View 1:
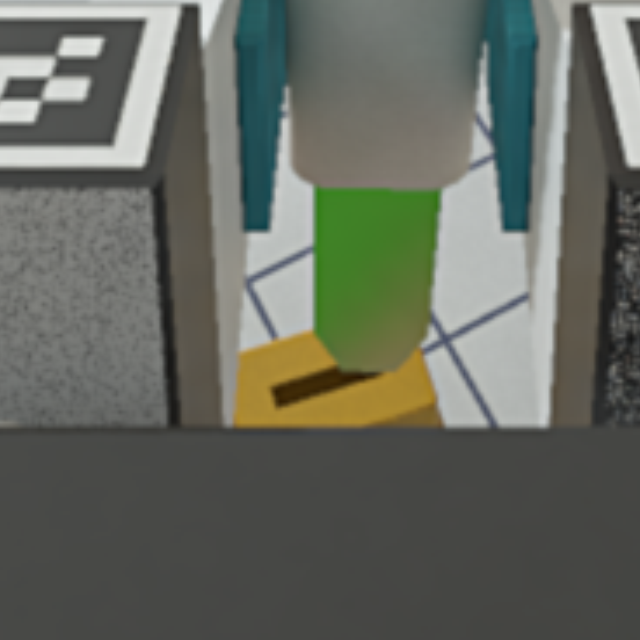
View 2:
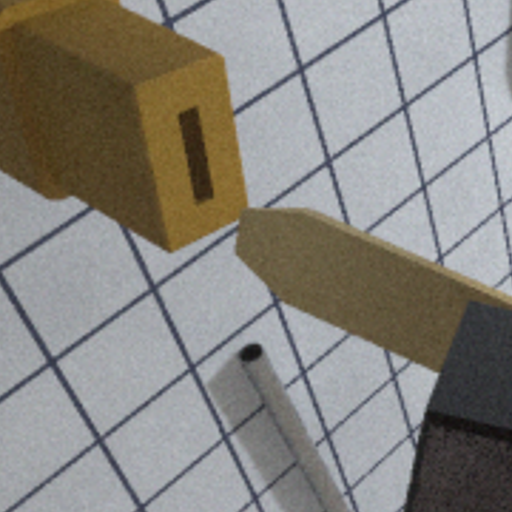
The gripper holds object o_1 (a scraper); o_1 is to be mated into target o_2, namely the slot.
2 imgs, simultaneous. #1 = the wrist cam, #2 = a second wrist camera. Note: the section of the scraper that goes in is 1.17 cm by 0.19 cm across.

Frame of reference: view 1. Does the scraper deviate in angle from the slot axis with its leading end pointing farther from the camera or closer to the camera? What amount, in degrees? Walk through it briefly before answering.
Leading end at [369, 367]
50 mm back along its center line: [383, 56]
If it were straight, that would be at [357, 180]
The difference has a component of 127.7 px farther from the camera
At about 11.26 px/mm, that's 127.7 / 11.26 = 11.3 mm
Its back end leans asin(11.3 / 50) = 13° that way, so its leading end points closer to the camera
Answer: closer, 13°
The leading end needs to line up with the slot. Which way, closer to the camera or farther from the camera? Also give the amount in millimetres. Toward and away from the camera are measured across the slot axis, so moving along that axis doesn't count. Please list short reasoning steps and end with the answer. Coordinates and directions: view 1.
View 1: leading end at [369, 367], slot at [326, 380]
View 2: leading end at [240, 230], slot at [196, 157]
Let g be the gap along the axis, d the offset away from view 1's camera, and s the offset to the right in view 1
s ≈ 4.7 mm
In view 1 it looks 0.6 mm out along the axis: 0.28 g + 0.96 d - 0.04 s = 0.6
In view 2 it looks 7.9 mm out along the axis: 0.69 g + 0.59 d + 0.42 s = 7.9
Solving: g = 10.5 mm, d = -2.2 mm
Answer: farther, 2.2 mm
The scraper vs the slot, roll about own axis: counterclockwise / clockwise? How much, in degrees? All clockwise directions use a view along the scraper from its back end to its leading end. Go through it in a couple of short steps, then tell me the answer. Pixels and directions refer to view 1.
Across its leading end, its midline runs from [342, 366] to [396, 367]
Matched to the slot, that would run from [343, 374] to [395, 360]
So it's rolled about 18° clockwise
Answer: clockwise, 18°
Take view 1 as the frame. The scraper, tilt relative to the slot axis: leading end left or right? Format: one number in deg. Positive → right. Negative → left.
-4
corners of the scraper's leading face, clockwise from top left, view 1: [342, 362], [396, 363], [396, 371], [342, 371]
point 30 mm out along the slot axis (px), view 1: [313, 290]
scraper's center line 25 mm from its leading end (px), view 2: [426, 313]
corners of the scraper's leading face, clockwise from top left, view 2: [240, 209], [246, 207], [239, 251], [234, 253]
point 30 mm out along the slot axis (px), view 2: [376, 254]
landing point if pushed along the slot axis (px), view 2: [181, 197]
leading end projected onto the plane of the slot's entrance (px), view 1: [371, 395]
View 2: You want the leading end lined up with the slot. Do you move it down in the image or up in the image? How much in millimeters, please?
up, 5.1 mm
